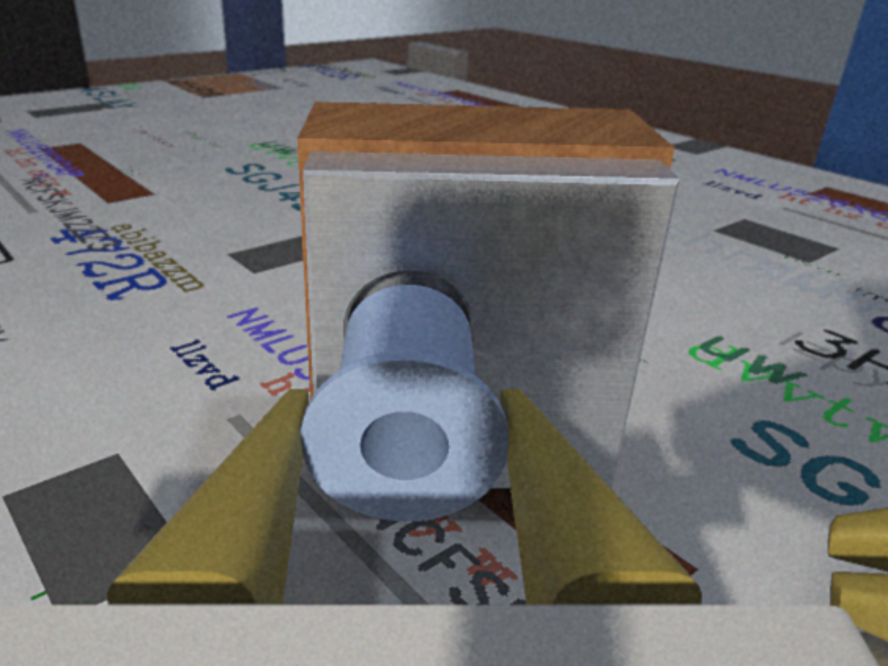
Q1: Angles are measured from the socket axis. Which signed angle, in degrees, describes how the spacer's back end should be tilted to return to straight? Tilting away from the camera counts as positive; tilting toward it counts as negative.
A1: -2°

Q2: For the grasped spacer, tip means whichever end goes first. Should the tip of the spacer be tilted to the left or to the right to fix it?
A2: The tip should be tilted to the left.
